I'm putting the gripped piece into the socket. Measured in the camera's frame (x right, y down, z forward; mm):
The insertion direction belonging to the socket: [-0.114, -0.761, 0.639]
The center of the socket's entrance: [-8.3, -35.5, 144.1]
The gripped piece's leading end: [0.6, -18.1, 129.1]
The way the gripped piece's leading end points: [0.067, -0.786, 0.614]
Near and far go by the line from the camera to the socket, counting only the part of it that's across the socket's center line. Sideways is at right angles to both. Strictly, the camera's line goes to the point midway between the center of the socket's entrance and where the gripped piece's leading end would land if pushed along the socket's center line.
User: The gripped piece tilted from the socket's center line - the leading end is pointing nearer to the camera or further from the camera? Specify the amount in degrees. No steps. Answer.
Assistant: Nearer, 1°
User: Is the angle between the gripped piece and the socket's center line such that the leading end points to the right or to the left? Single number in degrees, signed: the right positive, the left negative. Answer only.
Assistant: 11
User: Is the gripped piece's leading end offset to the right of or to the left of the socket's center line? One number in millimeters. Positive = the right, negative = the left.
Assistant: 6.3
